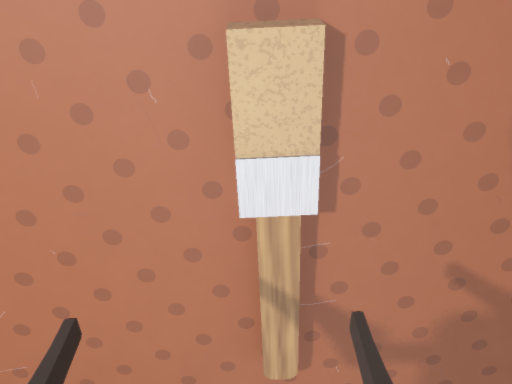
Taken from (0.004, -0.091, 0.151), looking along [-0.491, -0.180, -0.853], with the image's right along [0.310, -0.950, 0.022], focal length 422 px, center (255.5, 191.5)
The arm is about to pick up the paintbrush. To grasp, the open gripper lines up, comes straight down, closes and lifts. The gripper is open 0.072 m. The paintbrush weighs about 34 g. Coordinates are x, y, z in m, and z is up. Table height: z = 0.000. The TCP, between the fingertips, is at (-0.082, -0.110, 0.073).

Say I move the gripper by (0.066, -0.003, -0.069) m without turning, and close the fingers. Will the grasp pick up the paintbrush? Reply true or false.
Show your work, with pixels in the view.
Open fingertips: (179, 29) and (397, 25)
Their height above the table: 0.004 m
Way in: clear.
The fingers overlap it by 0.008 m from their tips.
Width at the pads: 0.030 m
Once gripped, the pads press on it head-on.
Weight: about 34 g
Center of mass: (277, 220), 0.076 m horizontally from the middle of where it's gripped
The pads can hold that.
Answer: true
